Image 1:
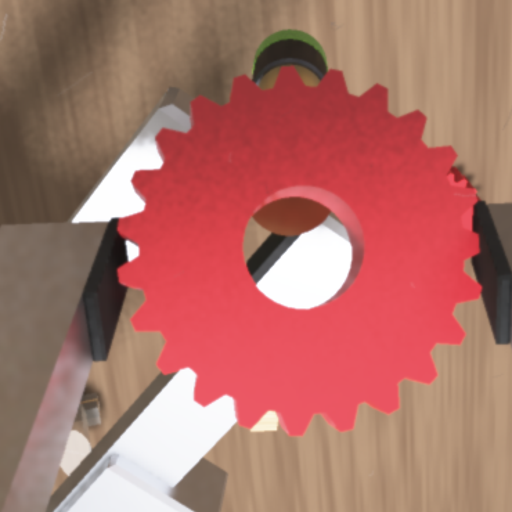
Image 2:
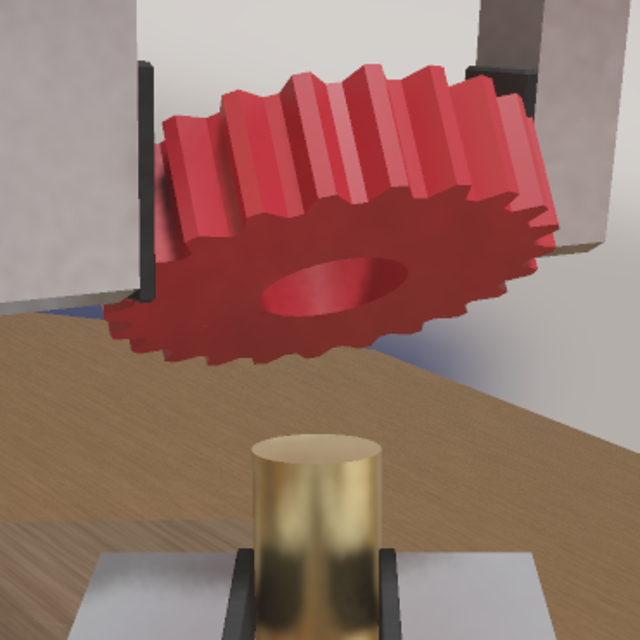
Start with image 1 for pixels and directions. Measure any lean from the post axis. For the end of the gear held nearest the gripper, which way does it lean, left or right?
right
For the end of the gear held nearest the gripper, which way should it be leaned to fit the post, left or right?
left
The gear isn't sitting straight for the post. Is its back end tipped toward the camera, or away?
Toward
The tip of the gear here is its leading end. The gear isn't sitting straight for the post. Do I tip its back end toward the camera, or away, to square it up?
Away
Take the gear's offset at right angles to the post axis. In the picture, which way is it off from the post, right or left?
right
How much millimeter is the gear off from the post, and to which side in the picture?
0.7 mm to the right
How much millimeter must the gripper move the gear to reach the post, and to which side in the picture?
0.7 mm to the left
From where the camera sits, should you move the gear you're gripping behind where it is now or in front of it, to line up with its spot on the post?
In front
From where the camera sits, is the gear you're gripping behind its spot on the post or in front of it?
Behind
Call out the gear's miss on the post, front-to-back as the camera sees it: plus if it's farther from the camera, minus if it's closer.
+2.1 mm
